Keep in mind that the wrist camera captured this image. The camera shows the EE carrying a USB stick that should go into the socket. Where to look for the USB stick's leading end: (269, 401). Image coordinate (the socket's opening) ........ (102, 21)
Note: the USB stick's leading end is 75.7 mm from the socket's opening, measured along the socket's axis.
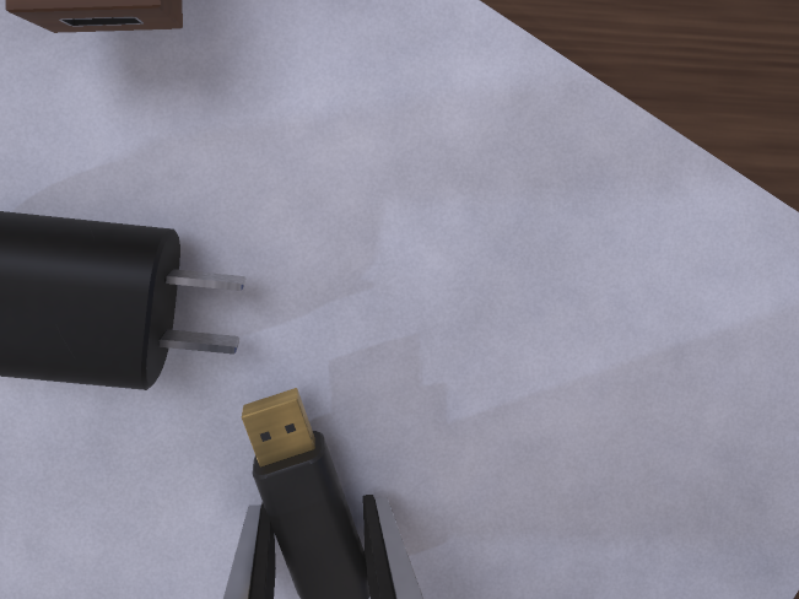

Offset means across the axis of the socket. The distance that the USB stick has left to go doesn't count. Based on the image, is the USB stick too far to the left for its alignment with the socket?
No

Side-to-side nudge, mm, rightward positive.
-27.9 mm

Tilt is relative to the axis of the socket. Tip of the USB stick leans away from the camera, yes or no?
No

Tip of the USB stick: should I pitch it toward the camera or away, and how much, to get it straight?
Away, 4°

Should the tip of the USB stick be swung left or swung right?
It should be swung right.

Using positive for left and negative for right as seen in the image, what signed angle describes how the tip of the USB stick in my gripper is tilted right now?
17°

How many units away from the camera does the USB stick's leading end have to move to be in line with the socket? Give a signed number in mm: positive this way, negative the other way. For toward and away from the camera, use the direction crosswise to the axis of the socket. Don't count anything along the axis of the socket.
-8.3

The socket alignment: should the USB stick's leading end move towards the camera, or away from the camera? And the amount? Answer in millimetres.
8.3 mm towards

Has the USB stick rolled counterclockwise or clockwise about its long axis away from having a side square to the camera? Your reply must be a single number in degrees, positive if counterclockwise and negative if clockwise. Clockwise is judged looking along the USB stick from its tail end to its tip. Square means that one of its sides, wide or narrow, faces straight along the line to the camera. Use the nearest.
13
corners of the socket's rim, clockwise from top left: (60, 19), (133, 17), (142, 23), (72, 25)
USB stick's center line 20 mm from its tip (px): (299, 484)
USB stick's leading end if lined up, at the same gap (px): (122, 442)
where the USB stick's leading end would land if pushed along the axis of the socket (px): (254, 32)
